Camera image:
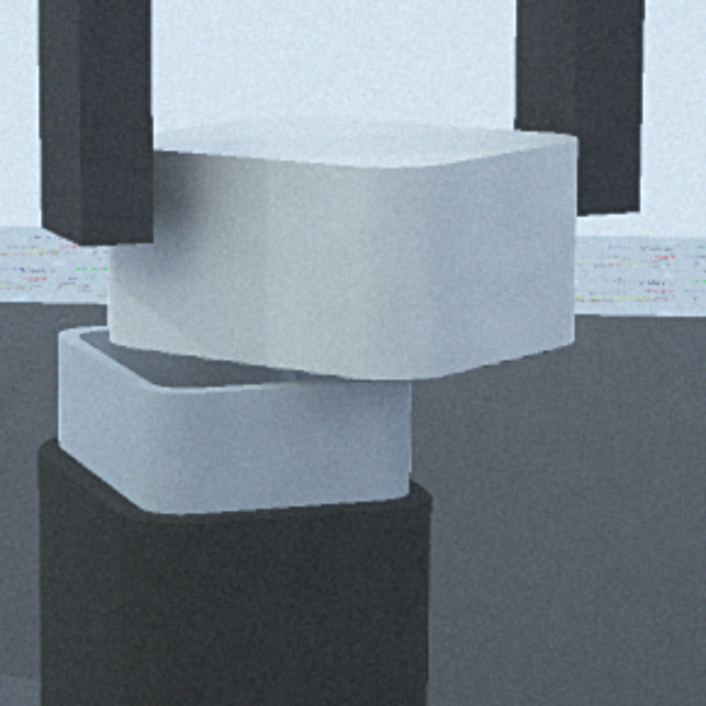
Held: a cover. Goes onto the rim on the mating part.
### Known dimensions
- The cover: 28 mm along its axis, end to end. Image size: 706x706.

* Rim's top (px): (228, 352)
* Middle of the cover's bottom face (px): (338, 341)
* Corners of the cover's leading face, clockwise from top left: (84, 342), (280, 301), (598, 339), (405, 386)
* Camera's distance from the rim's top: 48.7 cm
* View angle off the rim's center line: 79°
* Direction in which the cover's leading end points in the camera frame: [0.03, 0.97, 0.23]
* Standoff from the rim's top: 0.20 cm
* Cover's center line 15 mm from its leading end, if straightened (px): (340, 235)
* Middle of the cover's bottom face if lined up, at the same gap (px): (229, 339)

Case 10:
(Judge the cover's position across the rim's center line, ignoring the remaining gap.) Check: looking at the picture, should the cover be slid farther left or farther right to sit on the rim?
Farther left

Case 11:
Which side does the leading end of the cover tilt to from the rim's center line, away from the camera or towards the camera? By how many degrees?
1° towards

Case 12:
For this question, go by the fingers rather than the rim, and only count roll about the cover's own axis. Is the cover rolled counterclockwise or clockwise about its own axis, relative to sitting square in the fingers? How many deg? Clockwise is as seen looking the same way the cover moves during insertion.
32° counterclockwise

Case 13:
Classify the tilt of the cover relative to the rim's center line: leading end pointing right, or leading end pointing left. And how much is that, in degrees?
1° right

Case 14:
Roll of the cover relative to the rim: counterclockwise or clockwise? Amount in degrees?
32° counterclockwise

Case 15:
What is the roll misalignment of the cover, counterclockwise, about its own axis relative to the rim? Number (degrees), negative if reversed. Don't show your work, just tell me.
32
